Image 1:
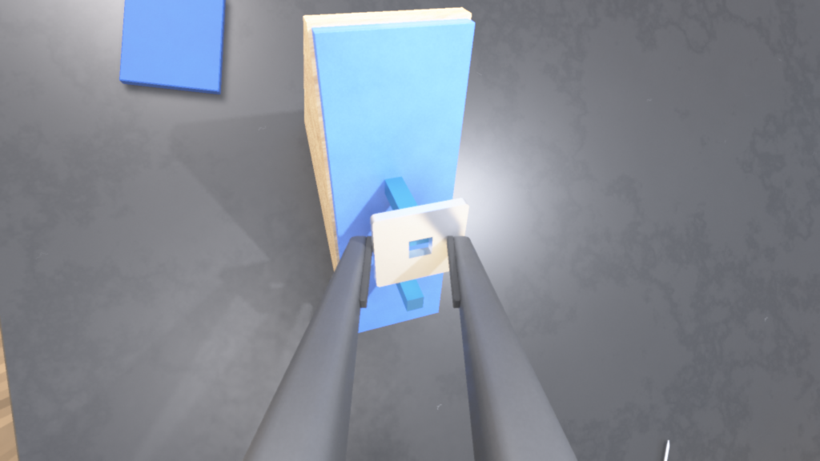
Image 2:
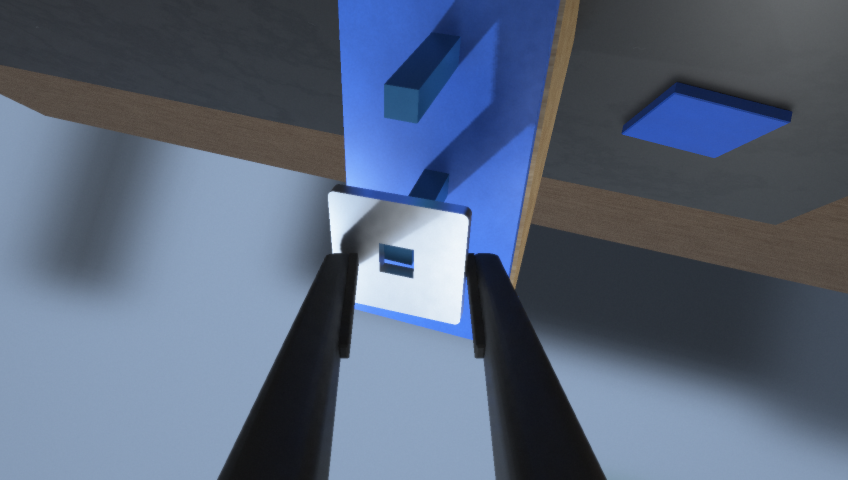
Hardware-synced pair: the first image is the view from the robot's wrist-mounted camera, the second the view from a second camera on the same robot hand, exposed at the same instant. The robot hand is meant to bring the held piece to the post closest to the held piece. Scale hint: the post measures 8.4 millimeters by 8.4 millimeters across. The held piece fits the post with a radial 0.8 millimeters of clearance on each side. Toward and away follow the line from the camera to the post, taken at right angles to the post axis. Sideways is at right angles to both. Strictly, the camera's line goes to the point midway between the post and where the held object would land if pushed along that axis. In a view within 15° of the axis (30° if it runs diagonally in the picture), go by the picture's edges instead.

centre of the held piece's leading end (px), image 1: (417, 240)
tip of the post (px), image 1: (419, 237)
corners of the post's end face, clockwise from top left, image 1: (410, 231), (429, 227), (428, 242), (409, 246)
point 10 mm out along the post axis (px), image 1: (428, 253)
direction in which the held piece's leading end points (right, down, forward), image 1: [-0.29, -0.66, 0.69]
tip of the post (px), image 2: (397, 250)
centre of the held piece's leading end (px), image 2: (401, 252)
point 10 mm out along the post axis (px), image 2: (385, 273)
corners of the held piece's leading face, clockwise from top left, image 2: (333, 182), (472, 206), (462, 315), (341, 289)
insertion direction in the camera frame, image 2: [0.31, -0.59, 0.75]
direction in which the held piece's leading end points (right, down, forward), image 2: [0.29, -0.57, 0.77]
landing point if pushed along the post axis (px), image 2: (402, 249)
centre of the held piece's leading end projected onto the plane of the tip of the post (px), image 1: (416, 238)

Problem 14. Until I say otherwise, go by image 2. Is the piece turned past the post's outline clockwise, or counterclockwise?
counterclockwise

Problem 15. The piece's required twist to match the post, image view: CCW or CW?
CW

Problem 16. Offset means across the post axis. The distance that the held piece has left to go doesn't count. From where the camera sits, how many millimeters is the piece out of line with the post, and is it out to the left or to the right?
1 mm, to the right

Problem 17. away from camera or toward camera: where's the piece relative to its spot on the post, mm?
toward camera, 1 mm

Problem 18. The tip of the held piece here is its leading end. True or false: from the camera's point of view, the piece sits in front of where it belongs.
True

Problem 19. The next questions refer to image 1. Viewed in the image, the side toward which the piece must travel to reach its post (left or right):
Right
